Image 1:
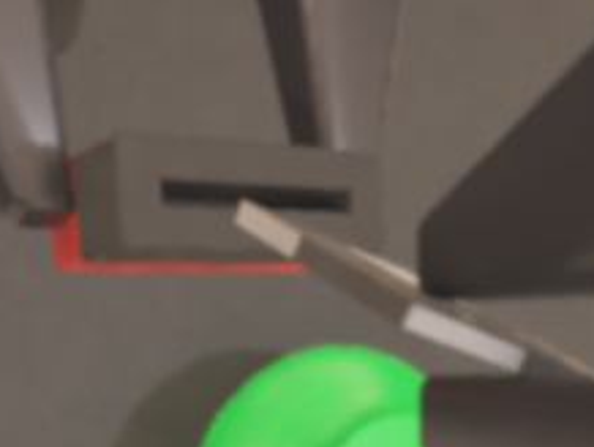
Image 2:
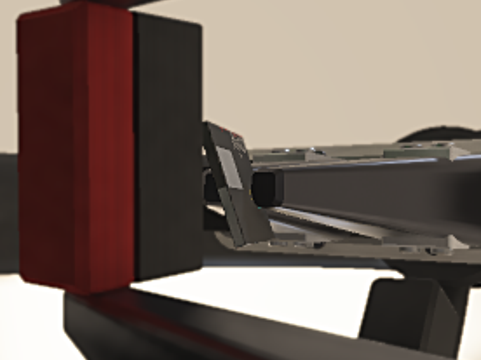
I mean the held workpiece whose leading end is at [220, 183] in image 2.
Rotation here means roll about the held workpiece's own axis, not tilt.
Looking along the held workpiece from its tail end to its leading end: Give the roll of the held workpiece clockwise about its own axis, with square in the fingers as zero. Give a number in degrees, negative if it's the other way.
18
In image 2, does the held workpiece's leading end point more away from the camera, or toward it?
toward
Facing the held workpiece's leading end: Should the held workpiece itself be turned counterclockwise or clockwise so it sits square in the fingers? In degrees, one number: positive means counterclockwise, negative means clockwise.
-18
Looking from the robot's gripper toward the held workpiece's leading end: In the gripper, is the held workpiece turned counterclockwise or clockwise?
clockwise
